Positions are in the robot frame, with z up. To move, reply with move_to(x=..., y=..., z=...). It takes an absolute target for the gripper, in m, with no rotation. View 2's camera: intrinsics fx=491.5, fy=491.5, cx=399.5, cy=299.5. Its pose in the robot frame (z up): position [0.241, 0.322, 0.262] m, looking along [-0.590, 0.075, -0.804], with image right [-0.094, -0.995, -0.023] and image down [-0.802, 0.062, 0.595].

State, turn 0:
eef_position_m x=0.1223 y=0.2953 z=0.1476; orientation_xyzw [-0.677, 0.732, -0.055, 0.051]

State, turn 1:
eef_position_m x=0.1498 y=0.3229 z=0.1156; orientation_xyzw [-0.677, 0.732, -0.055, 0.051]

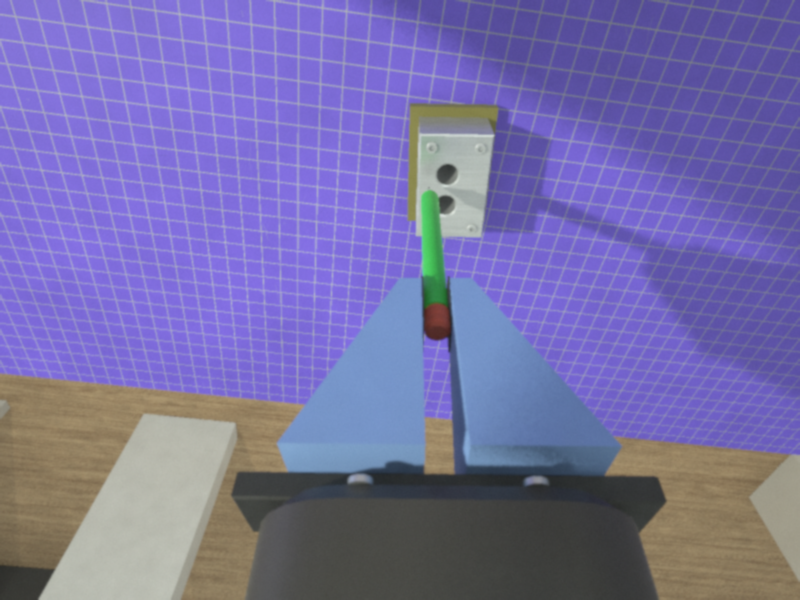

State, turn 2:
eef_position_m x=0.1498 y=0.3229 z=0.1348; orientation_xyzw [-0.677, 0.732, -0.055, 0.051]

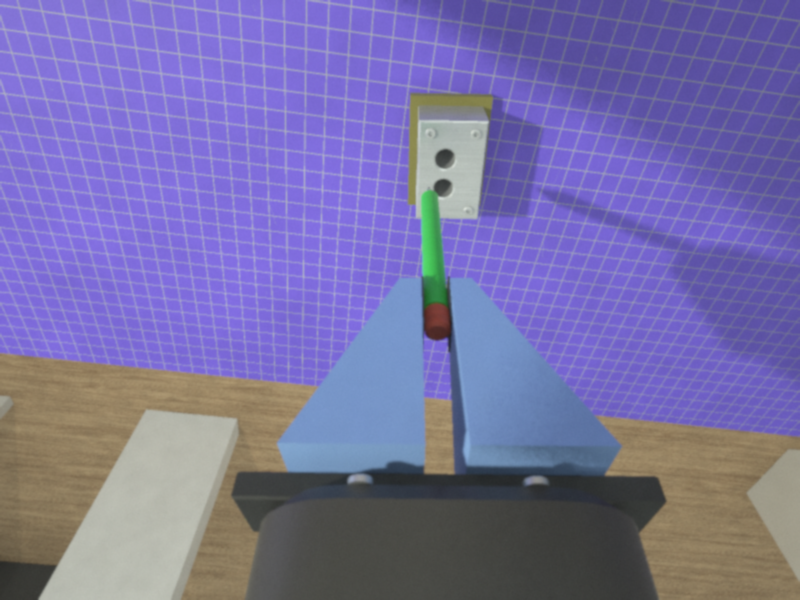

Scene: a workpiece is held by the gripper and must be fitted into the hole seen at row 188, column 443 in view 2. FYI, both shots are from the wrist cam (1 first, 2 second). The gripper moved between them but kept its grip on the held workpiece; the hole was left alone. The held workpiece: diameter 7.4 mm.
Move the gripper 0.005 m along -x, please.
move_to(x=0.1448, y=0.3229, z=0.1348)

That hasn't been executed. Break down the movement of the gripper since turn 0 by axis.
x=0.0275 y=0.0276 z=-0.0128

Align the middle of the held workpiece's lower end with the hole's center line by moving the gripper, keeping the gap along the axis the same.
move_to(x=0.1372, y=0.3159, z=0.1348)

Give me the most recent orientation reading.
[-0.677, 0.732, -0.055, 0.051]
